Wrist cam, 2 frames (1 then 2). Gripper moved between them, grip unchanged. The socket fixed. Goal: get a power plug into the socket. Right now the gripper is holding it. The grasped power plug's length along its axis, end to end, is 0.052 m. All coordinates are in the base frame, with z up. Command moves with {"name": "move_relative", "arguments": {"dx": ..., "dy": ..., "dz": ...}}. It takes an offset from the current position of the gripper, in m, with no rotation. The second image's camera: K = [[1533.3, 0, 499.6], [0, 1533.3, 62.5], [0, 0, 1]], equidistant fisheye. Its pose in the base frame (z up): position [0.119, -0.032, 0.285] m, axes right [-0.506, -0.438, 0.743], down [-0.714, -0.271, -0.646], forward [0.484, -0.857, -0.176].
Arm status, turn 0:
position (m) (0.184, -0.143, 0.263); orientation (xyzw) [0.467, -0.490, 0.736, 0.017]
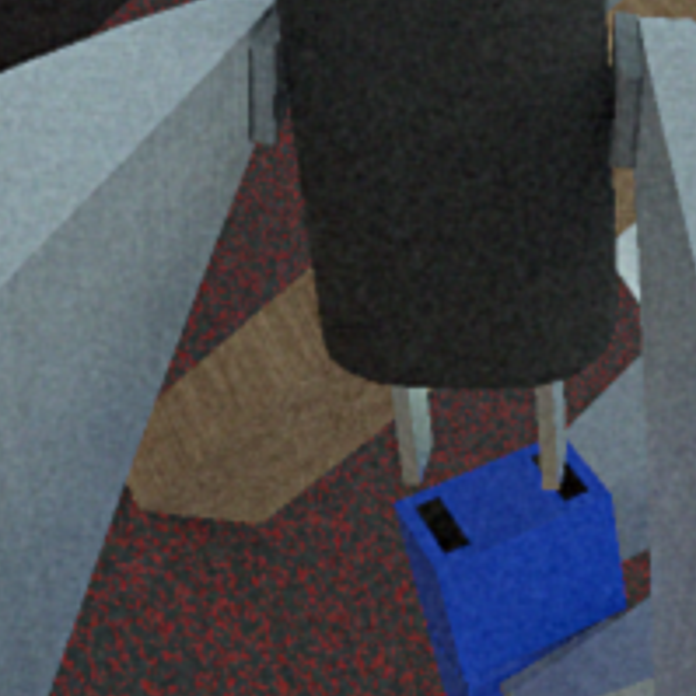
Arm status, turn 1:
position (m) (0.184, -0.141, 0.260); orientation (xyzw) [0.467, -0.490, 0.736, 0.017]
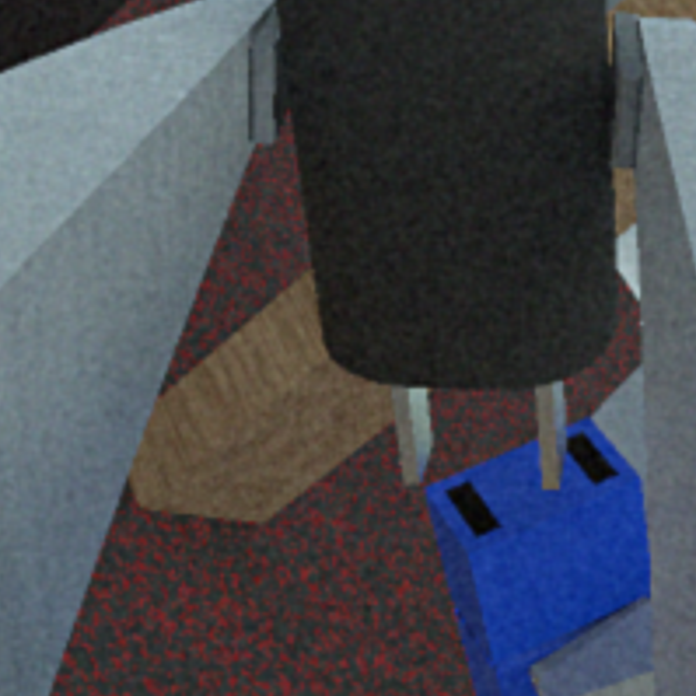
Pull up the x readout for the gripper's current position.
0.184

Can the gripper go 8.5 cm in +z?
{"name": "move_relative", "arguments": {"dx": 0.000, "dy": 0.000, "dz": 0.085}}

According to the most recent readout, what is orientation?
[0.467, -0.490, 0.736, 0.017]
